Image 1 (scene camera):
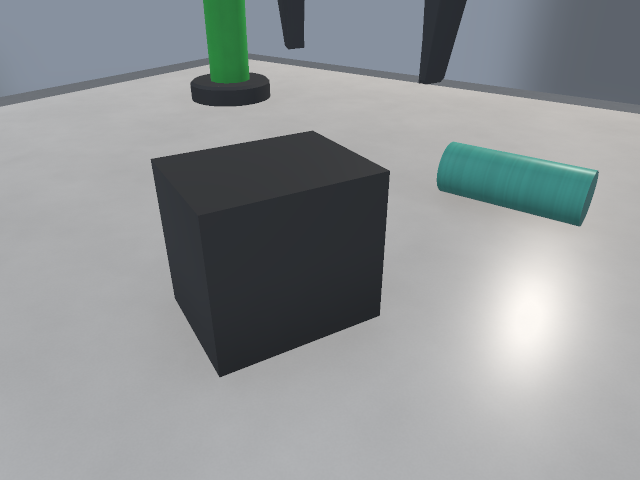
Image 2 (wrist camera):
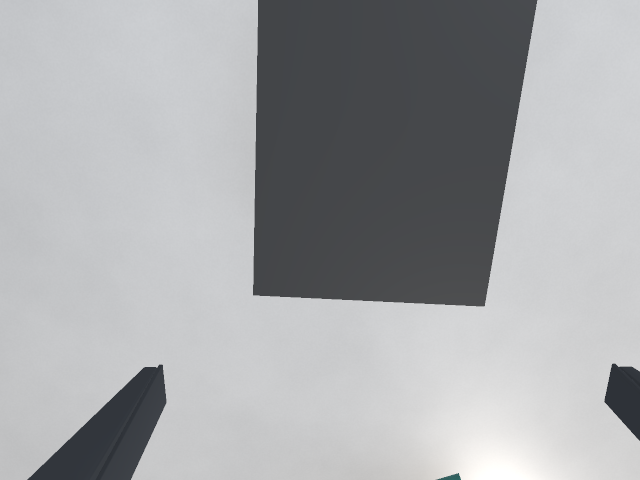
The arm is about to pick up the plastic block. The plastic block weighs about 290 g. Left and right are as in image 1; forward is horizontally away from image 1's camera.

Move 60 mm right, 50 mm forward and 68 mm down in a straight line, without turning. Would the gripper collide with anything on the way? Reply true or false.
false
